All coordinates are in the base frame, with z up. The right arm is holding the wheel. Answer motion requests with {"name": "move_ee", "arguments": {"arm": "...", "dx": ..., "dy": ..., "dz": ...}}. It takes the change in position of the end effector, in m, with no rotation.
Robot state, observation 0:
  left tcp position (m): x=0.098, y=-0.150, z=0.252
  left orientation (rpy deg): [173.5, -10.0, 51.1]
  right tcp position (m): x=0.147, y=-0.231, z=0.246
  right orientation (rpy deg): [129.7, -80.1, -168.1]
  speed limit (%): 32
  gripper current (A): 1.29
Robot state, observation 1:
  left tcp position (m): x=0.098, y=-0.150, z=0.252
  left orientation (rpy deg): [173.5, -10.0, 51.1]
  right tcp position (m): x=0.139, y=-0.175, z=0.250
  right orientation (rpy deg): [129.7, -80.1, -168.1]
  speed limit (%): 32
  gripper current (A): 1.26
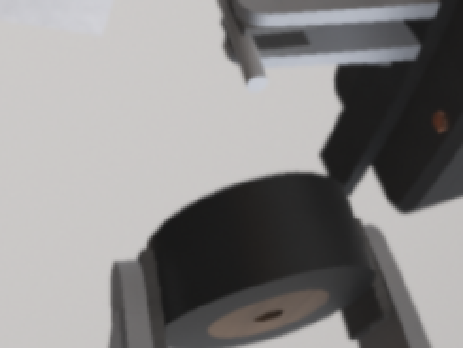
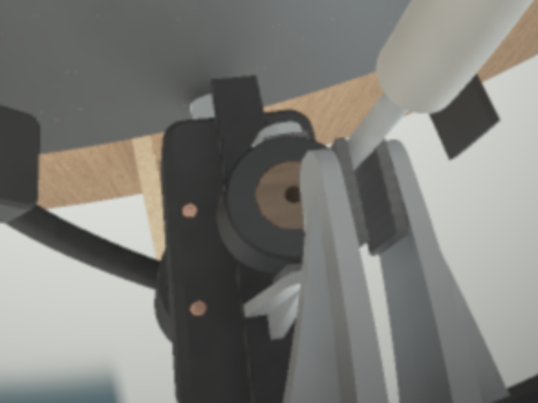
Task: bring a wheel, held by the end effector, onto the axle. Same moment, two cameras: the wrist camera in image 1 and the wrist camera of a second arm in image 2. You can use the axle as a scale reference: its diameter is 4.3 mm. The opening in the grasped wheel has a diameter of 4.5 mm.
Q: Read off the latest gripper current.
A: 1.26 A
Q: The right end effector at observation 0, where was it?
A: x=0.147, y=-0.231, z=0.246
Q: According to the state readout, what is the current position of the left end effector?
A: x=0.098, y=-0.150, z=0.252
